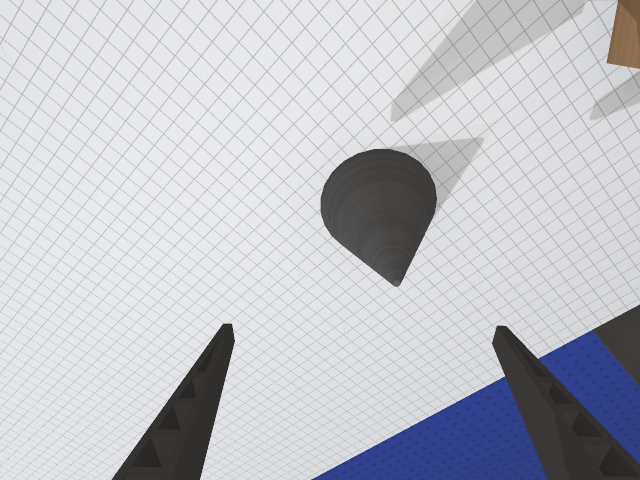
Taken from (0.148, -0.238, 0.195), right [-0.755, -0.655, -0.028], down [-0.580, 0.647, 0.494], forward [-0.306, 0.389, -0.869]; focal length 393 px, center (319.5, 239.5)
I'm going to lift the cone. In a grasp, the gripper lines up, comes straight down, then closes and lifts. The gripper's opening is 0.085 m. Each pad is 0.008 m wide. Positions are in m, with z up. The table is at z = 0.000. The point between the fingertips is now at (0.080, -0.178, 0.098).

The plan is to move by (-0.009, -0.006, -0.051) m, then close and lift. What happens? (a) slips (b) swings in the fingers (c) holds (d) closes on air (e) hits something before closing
c
